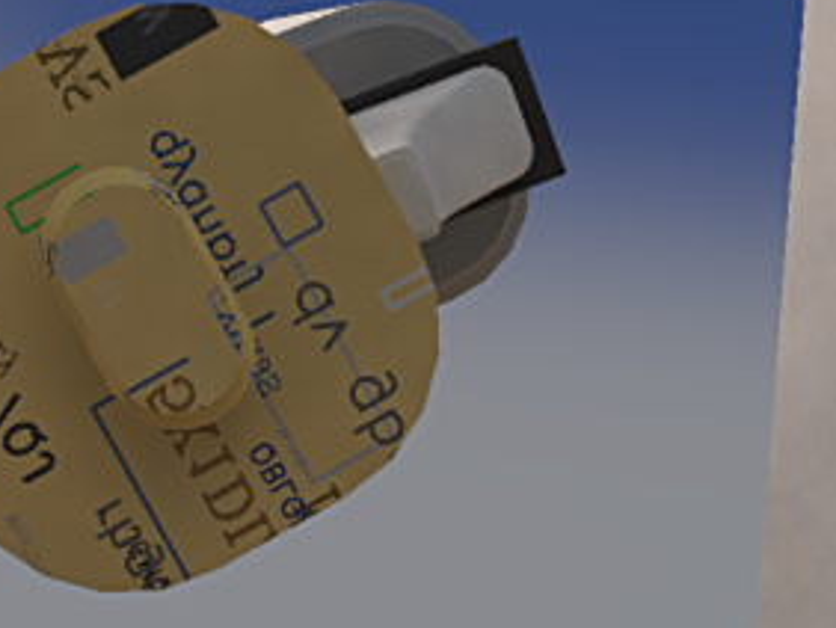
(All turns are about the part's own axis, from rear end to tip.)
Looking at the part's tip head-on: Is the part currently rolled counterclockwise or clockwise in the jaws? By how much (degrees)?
counterclockwise, 8 degrees

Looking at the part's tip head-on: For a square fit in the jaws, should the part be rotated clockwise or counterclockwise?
clockwise

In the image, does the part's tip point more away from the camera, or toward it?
toward

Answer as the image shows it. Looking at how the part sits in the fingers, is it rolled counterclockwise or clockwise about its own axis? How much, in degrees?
counterclockwise, 8 degrees
